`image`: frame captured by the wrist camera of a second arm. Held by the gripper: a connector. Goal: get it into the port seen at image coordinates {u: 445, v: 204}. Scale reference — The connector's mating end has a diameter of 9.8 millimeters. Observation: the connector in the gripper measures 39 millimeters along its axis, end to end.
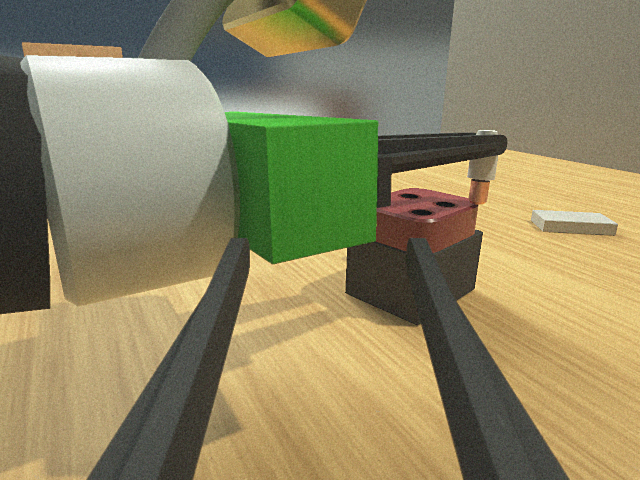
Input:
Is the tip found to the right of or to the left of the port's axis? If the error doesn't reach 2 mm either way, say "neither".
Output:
Right
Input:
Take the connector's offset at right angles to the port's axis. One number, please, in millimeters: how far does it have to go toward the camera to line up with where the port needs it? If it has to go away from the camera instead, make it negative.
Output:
+7.3 mm
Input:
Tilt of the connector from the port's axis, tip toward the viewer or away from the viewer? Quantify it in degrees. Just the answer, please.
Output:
Toward, 3°
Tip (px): (477, 203)
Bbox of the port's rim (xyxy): [435, 201, 455, 207]
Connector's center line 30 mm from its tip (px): (485, 147)
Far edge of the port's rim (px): (446, 202)
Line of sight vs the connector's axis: 79°
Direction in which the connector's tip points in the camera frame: [-0.05, 0.95, 0.30]
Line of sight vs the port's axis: 75°
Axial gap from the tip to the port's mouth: 0.6 mm
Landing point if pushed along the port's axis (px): (477, 204)
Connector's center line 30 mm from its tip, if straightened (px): (485, 148)
